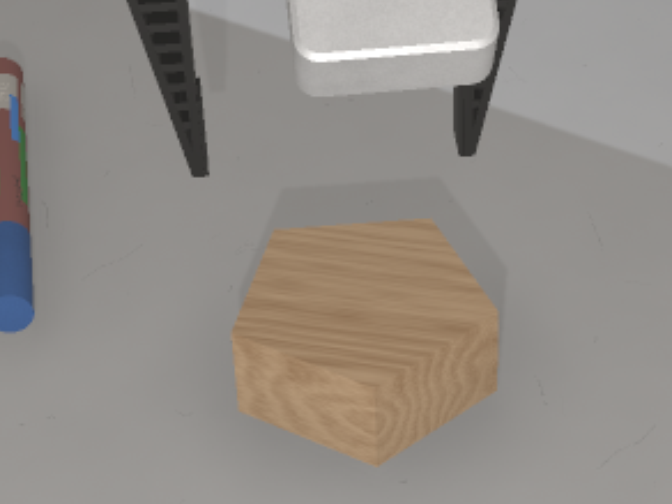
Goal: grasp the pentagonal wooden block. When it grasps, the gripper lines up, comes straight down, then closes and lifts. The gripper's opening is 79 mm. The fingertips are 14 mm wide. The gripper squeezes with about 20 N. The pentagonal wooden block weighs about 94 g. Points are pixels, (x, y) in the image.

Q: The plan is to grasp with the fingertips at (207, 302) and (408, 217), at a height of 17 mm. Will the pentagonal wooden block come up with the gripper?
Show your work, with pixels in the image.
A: Way in: clear.
The fingers overlap it by 17 mm from their tips.
They only catch its edge, so the first finger pushes it aside.
Answer: No.
